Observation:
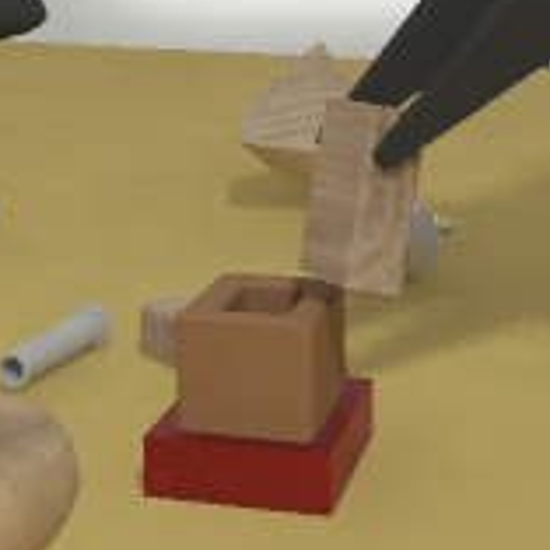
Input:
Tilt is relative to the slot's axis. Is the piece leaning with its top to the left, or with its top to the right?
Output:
Top to the right

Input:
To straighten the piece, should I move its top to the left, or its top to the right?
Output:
Top to the left

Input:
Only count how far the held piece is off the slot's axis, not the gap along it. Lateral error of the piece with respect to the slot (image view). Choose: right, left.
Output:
Right

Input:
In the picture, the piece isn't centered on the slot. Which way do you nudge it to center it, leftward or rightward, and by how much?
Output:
Leftward, 14.3 mm

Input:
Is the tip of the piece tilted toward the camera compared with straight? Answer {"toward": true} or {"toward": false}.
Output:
{"toward": true}

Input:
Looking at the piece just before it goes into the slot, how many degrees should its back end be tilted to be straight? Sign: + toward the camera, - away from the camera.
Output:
+7°

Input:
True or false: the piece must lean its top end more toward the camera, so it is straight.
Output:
True
